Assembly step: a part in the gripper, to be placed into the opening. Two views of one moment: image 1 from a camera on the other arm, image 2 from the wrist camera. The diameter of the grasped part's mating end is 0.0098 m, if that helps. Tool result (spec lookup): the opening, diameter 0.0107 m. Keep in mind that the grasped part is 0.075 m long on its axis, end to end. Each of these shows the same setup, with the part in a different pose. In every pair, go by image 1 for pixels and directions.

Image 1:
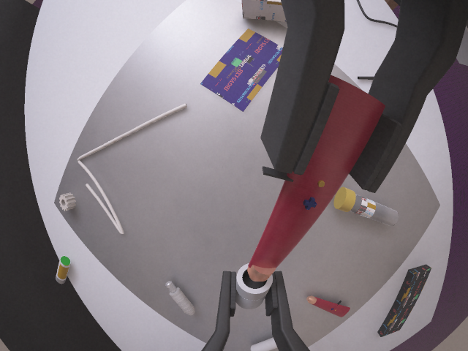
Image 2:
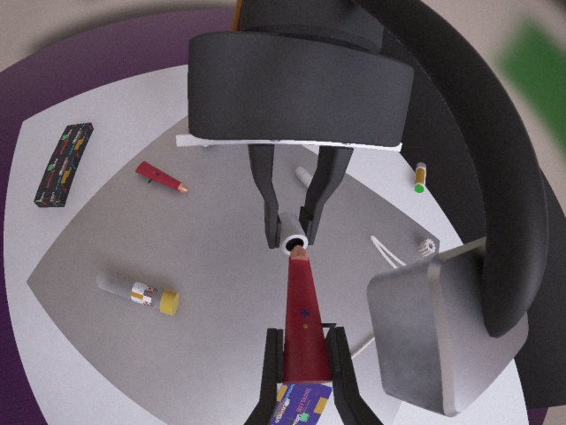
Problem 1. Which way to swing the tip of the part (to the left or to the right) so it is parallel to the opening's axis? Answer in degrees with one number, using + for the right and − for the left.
10.8
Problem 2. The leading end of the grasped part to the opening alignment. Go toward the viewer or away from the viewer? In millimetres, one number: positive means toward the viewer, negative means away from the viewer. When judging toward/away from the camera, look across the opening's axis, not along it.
-2

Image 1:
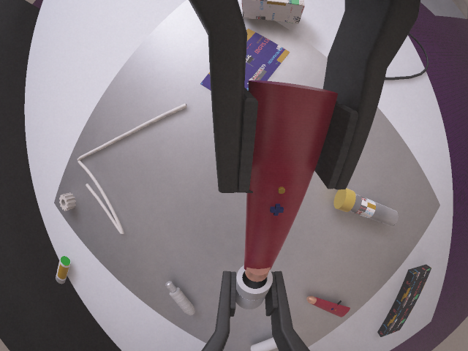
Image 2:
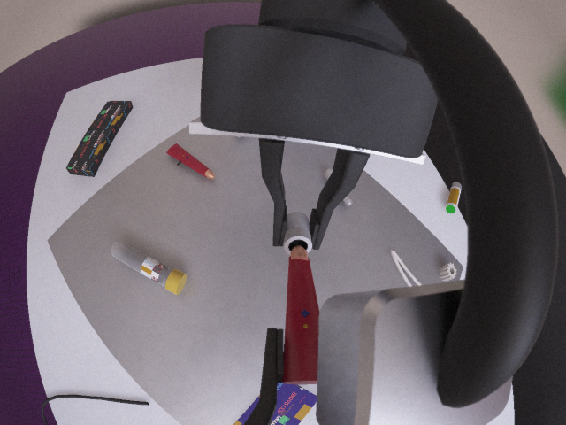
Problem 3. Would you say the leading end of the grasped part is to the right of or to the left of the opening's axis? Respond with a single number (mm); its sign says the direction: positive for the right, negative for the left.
0
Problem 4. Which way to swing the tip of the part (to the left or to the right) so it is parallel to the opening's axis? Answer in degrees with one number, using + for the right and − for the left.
0.0
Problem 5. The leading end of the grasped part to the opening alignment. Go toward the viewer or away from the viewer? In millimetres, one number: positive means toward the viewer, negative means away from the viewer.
0
